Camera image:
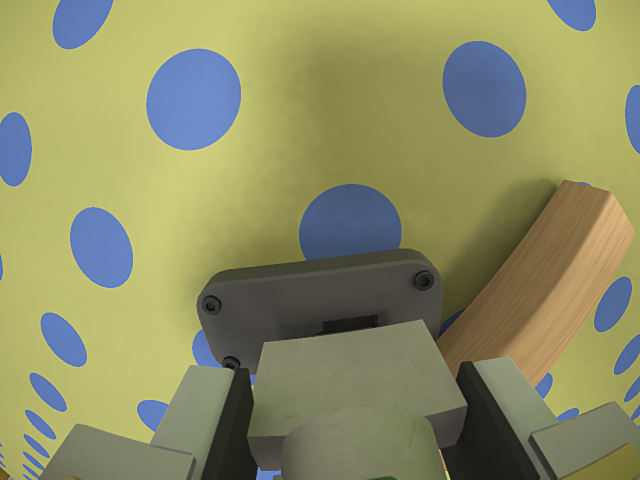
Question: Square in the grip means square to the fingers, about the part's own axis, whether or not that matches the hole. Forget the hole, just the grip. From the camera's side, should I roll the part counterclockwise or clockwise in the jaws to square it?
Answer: clockwise

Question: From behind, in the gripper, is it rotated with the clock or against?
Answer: against

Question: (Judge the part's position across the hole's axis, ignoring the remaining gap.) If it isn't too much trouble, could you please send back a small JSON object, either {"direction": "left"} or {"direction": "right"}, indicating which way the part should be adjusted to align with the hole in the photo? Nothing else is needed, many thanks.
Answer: {"direction": "right"}

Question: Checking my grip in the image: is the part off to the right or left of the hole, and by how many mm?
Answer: Left, 2 mm
